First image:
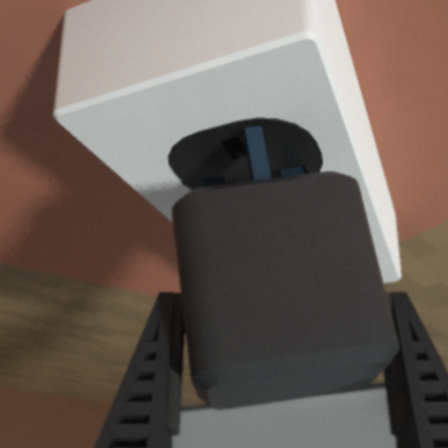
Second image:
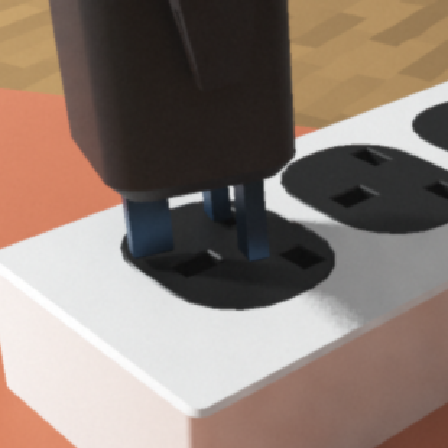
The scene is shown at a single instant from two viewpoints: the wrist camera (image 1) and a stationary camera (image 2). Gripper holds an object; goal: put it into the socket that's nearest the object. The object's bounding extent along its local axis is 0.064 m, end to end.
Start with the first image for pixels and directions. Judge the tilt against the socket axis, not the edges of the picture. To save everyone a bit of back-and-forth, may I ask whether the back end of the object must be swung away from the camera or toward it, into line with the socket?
Away

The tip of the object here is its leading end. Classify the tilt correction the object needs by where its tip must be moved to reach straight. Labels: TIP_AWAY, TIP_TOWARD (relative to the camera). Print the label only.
TIP_TOWARD

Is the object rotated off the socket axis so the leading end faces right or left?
Left

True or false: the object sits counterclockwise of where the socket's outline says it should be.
False.

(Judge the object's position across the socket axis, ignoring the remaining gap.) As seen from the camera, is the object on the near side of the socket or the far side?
near

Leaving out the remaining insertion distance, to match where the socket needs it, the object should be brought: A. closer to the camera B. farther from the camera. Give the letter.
B
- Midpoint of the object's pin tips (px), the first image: [252, 154]
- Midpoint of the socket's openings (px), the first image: [245, 164]
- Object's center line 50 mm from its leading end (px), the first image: [284, 332]
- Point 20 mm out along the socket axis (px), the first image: [246, 229]
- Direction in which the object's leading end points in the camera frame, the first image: [-0.14, -0.94, 0.32]
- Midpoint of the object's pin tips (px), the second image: [189, 244]
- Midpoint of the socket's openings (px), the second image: [227, 250]
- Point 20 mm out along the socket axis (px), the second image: [227, 155]
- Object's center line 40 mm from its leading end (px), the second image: [165, 32]
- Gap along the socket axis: 2 mm
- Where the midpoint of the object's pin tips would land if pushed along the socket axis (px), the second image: [189, 252]
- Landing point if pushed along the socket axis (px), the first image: [252, 149]
